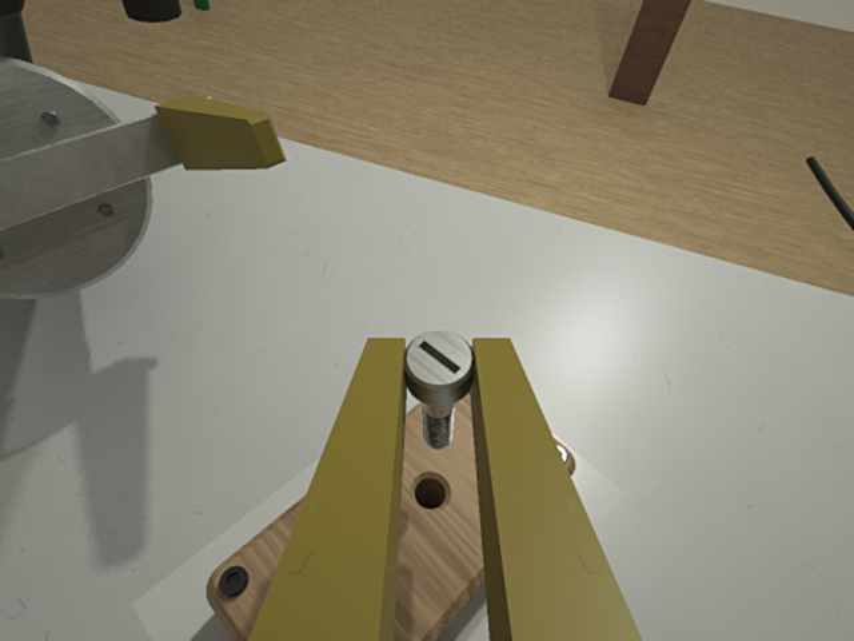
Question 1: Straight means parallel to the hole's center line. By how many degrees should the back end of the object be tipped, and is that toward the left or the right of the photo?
5°, toward the right.
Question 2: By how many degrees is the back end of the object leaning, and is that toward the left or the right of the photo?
5°, toward the left.
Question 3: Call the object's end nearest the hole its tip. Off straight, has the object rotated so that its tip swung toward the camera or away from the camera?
Away from the camera
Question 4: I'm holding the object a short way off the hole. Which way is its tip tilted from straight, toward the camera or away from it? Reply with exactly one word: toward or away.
away
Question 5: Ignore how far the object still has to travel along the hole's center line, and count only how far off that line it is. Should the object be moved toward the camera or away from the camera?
toward the camera
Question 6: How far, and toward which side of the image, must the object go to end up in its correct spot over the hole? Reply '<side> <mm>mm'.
right 1mm
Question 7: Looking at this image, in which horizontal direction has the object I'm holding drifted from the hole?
To the left.
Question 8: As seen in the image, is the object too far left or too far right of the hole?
Too far left
